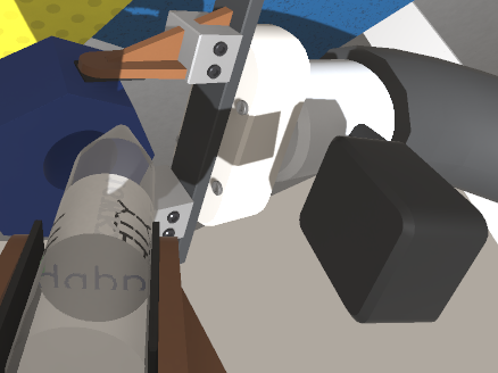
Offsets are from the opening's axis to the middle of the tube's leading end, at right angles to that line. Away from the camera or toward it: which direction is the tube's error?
Toward the camera.

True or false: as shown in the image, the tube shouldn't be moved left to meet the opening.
False

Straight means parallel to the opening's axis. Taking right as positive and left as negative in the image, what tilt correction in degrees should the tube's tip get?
-19°

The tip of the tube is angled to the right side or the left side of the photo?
It is angled to the right side.

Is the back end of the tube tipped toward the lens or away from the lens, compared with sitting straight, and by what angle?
Toward the lens, 11°

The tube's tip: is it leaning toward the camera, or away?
away
